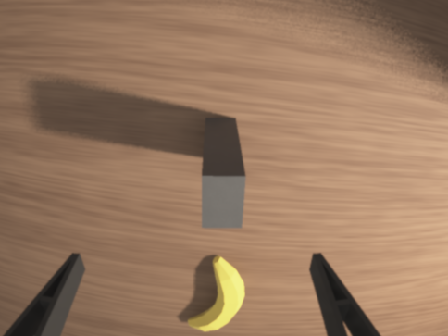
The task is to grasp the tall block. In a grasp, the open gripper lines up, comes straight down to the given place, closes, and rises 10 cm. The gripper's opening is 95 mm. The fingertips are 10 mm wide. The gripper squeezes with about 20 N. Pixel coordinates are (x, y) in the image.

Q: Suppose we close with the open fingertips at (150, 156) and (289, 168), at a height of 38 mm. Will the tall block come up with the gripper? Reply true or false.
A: true
